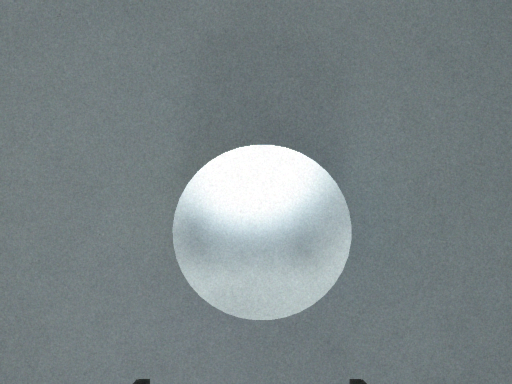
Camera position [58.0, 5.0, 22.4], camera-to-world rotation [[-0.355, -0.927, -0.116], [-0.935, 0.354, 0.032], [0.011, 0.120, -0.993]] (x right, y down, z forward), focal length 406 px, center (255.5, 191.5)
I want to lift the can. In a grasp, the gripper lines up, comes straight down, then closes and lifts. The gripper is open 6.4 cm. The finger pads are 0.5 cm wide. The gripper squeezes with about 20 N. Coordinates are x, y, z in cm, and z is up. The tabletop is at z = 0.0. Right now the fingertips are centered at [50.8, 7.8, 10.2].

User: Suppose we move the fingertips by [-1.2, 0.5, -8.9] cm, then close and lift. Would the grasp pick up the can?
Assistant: No

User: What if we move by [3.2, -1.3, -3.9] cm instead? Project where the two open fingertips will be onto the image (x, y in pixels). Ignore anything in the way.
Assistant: [173, 247] and [330, 248]
